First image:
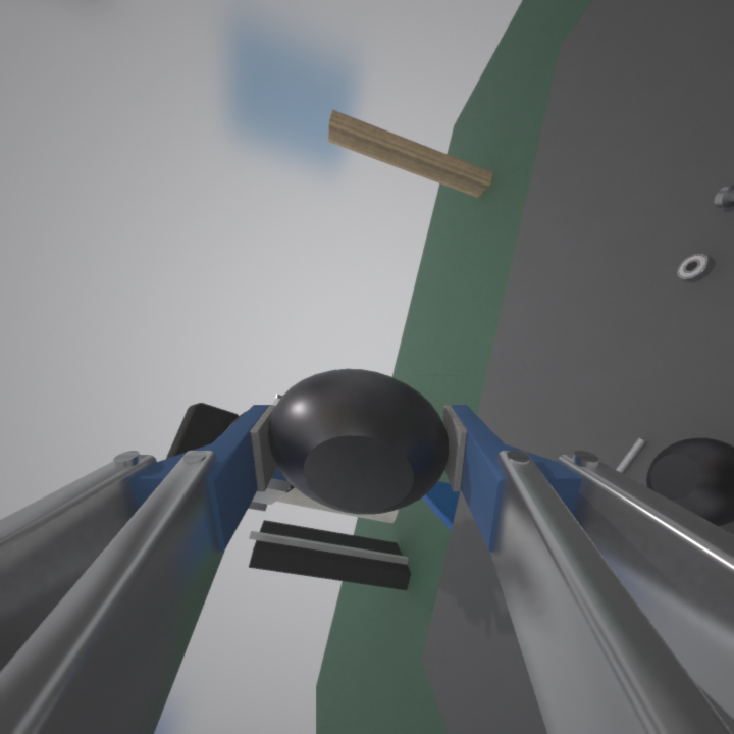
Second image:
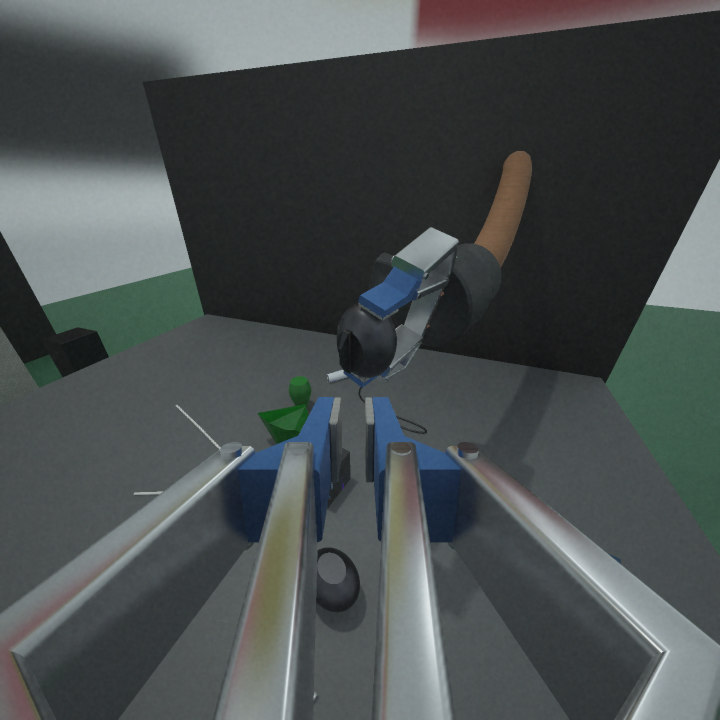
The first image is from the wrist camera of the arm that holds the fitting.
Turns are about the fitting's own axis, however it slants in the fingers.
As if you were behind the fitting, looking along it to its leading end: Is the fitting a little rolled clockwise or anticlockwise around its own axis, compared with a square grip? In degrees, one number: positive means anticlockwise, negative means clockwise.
-14.9
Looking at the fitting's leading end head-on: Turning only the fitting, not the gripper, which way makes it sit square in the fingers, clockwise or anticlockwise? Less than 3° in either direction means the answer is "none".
Clockwise
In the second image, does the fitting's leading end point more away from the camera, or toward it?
Toward
